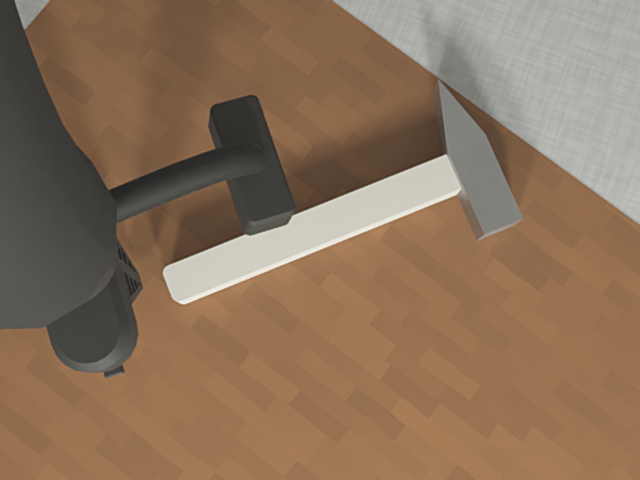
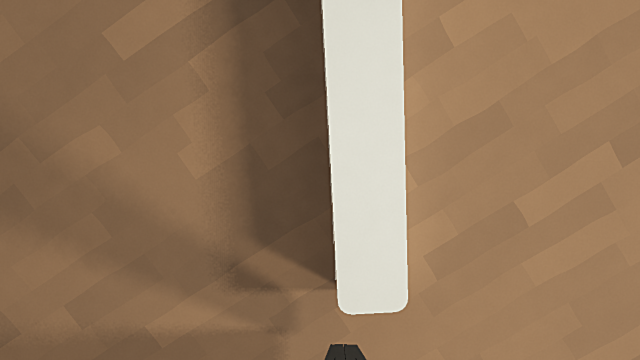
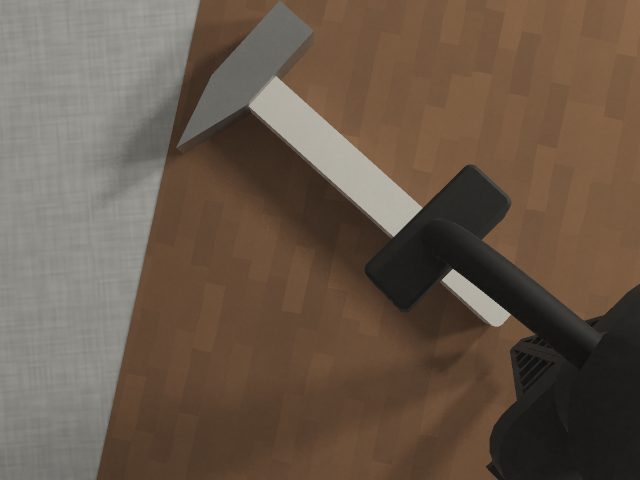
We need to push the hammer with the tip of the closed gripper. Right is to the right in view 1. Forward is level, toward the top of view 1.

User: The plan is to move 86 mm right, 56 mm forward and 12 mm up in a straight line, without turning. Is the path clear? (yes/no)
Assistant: no
